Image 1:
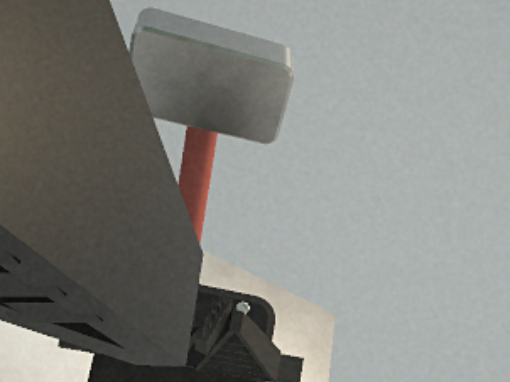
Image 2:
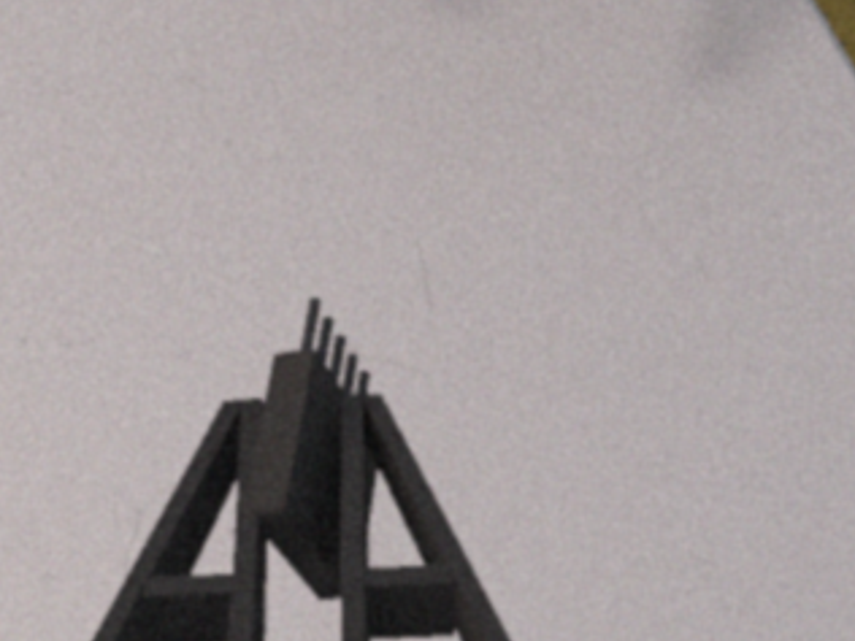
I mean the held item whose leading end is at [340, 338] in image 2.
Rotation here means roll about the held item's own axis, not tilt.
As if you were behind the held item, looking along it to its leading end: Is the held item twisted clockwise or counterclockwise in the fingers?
counterclockwise
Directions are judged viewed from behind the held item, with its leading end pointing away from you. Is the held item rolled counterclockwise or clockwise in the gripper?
counterclockwise
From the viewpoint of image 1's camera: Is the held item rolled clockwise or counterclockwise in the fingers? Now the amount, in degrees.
clockwise, 20°
